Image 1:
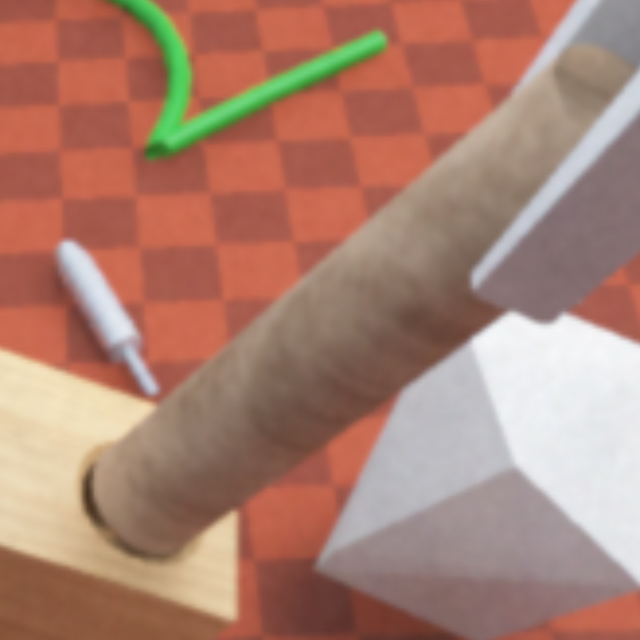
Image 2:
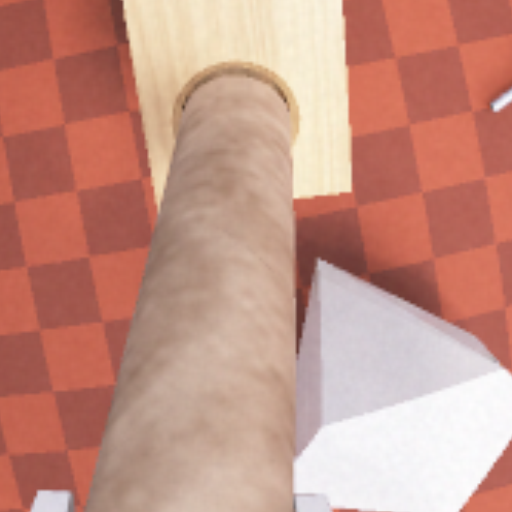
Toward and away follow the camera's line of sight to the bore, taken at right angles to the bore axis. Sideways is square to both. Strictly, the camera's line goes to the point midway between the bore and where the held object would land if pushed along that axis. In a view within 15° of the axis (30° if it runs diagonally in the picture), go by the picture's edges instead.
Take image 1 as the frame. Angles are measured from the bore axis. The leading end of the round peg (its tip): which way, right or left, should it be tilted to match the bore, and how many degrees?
Right, 6°
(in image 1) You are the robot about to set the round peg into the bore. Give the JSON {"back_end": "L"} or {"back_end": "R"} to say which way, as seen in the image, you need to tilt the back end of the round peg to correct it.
{"back_end": "L"}
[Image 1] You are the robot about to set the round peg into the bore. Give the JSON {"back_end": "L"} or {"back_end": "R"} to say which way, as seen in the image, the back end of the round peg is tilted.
{"back_end": "R"}
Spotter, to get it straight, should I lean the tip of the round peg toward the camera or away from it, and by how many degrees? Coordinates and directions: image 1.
Toward the camera, 2°
